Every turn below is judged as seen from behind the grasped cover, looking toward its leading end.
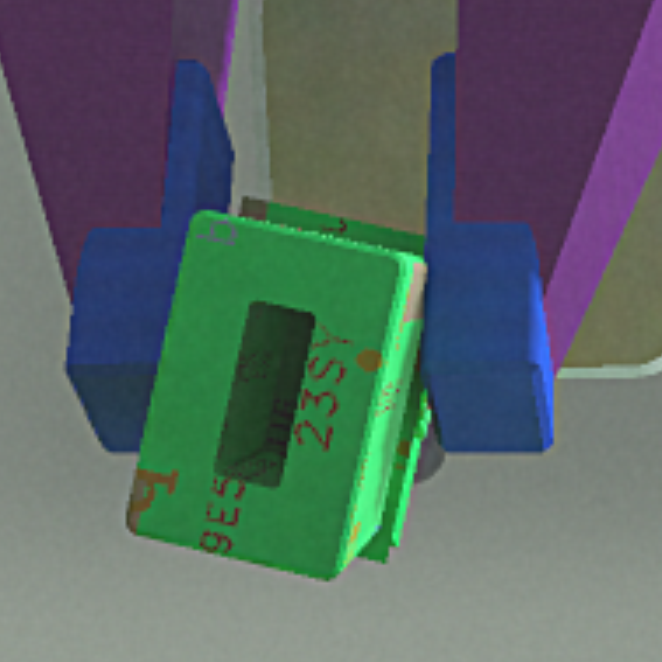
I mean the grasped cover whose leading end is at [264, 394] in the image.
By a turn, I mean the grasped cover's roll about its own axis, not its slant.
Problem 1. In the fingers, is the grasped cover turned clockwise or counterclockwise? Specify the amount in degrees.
counterclockwise, 13°
